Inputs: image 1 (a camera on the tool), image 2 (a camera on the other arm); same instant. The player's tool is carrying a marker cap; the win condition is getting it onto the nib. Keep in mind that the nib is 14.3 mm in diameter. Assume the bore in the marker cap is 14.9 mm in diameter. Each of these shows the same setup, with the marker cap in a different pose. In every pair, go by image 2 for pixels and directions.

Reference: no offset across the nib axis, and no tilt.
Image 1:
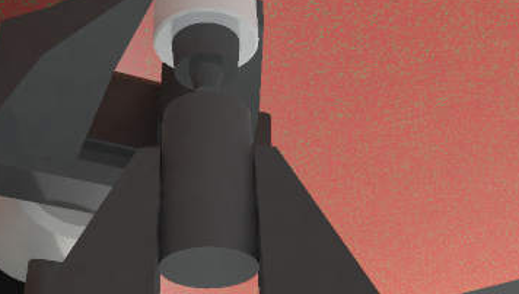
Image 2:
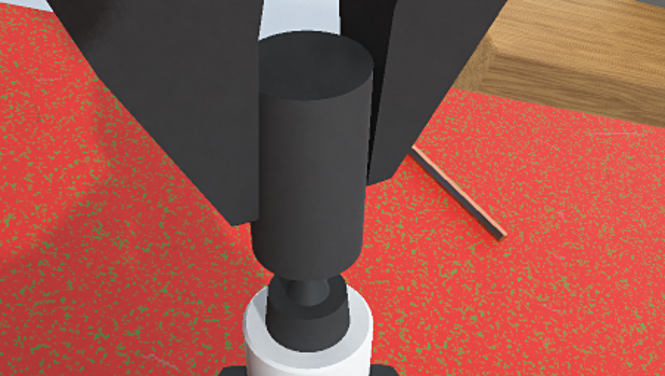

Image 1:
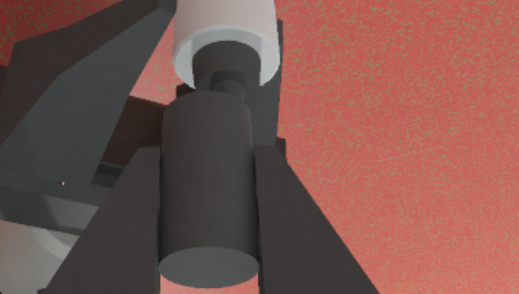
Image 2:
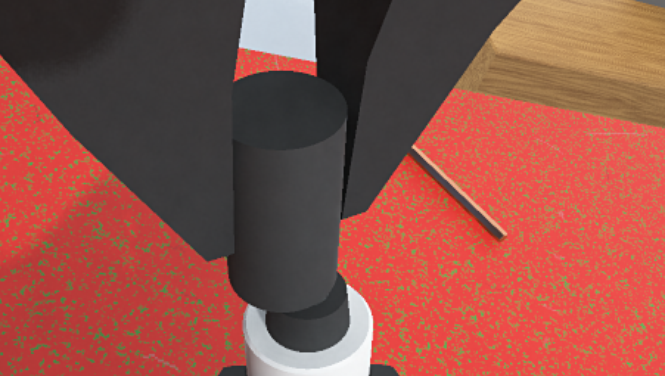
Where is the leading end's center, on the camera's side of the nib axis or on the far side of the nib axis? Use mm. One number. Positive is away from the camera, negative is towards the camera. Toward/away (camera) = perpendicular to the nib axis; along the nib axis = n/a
-1.6

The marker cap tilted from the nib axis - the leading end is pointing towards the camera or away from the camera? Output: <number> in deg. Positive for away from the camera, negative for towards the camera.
+2
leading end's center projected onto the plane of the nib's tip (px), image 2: (282, 276)
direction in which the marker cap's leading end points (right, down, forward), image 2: [-0.01, 0.69, 0.72]

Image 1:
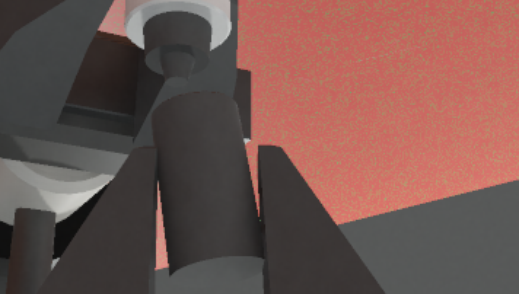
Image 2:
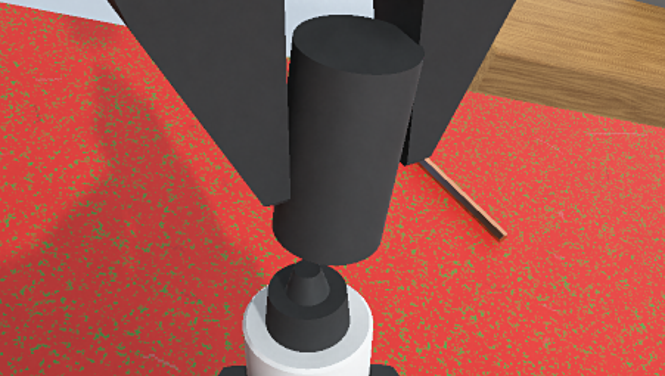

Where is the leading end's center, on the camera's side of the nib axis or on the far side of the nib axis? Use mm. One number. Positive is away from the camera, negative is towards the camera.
+1.6

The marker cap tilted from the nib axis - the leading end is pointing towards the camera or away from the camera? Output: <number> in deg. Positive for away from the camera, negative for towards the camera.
-4
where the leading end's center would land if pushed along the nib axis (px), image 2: (326, 261)
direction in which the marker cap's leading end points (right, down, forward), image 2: [-0.11, 0.76, 0.65]

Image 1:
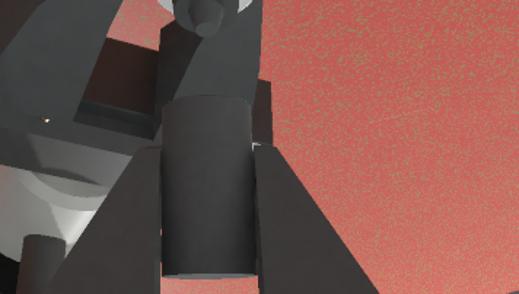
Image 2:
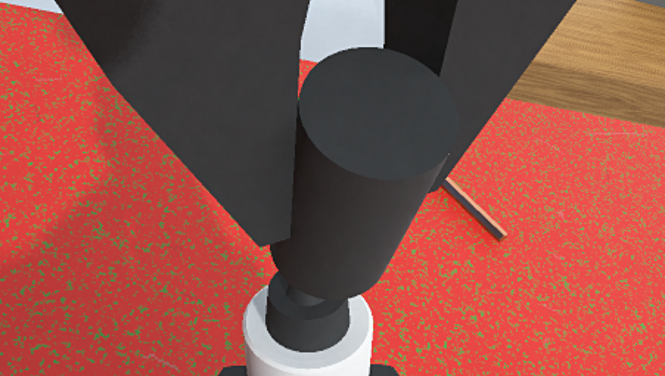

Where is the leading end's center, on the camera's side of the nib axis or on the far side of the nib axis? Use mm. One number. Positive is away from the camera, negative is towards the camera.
-7.5

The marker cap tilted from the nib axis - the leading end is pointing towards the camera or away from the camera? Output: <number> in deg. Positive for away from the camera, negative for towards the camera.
+19
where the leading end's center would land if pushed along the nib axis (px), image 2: (328, 304)
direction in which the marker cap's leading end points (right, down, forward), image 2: [-0.13, 0.45, 0.88]
